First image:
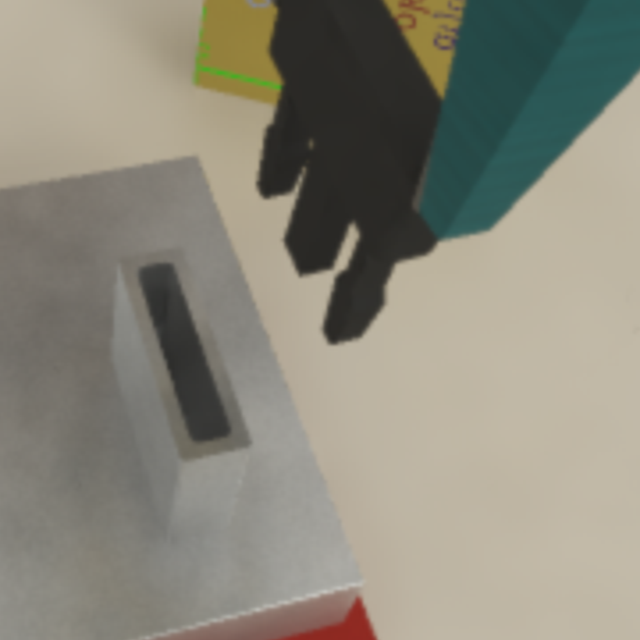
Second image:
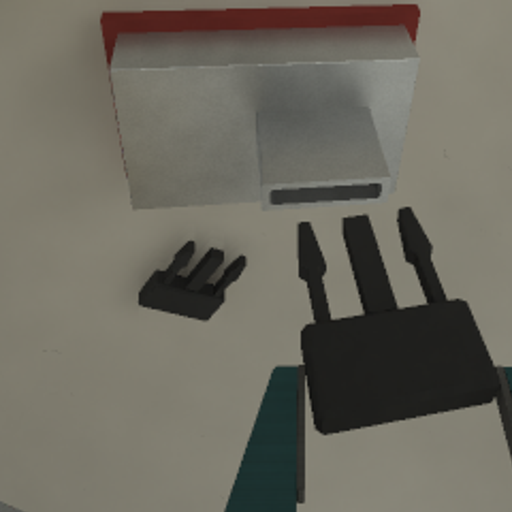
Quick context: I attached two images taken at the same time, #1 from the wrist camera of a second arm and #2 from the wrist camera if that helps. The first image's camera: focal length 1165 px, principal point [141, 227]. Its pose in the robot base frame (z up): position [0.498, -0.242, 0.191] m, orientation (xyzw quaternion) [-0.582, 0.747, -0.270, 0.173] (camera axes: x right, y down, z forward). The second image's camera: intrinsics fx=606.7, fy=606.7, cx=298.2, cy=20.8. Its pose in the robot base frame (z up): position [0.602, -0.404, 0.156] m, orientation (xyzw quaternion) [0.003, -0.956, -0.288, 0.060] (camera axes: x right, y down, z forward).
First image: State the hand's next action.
Tilt the held clip's rear end 2.7 degrees away from the viewer, pivoting on its leading end. Turn it 2.6 degrees clockwise, as seen from its rear end. Shift the held clip 13.8 mm to the left and 5.0 mm toward the viewer. Then slide it straight in.
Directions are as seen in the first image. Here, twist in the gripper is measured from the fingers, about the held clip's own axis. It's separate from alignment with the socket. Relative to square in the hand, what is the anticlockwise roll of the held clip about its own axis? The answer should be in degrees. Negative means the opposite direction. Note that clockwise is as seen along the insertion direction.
-0.2
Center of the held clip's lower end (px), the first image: [307, 257]
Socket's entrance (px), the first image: [181, 347]
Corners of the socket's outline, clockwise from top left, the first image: [134, 267], [172, 260], [233, 435], [192, 444]
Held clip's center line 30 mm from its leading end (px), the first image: [359, 106]
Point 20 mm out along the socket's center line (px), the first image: [194, 265]
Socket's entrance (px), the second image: [326, 194]
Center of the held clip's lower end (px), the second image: [354, 221]
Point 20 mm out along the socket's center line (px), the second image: [339, 260]
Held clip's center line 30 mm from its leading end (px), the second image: [394, 356]
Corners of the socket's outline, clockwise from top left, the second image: [270, 190], [382, 183], [380, 198], [269, 205]
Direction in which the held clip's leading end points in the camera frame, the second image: [-0.17, -0.55, 0.82]
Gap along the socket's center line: 20.4 mm
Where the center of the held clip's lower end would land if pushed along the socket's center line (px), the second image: [338, 154]
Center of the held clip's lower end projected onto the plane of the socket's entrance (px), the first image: [283, 340]
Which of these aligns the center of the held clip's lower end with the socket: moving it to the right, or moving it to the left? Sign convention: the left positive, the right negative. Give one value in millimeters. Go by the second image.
+5.3
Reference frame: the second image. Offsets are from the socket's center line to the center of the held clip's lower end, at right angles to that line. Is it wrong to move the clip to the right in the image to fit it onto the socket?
Yes
